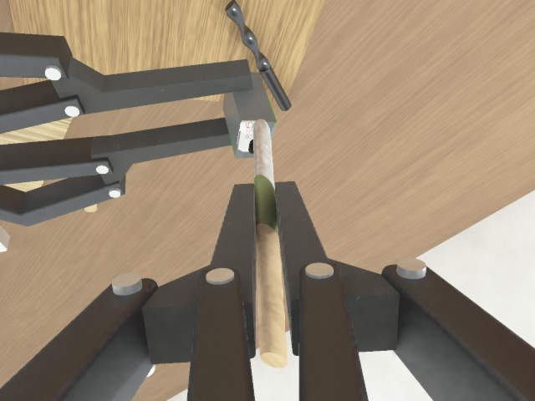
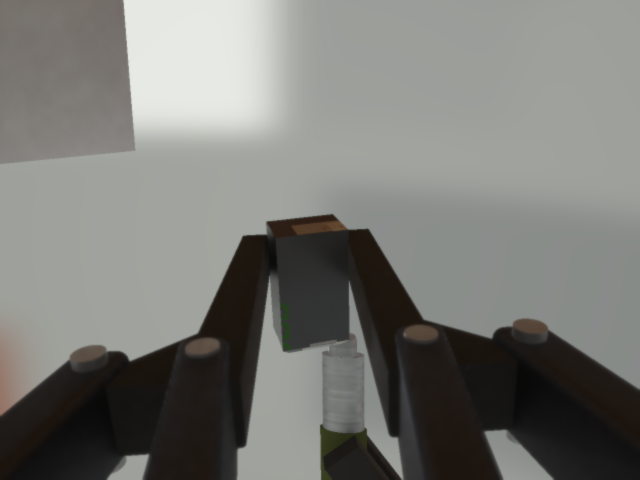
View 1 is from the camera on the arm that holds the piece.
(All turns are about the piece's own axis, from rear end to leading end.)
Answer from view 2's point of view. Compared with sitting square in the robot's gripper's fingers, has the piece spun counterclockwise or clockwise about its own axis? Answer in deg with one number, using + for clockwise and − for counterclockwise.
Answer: 16
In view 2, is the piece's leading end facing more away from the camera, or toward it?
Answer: toward
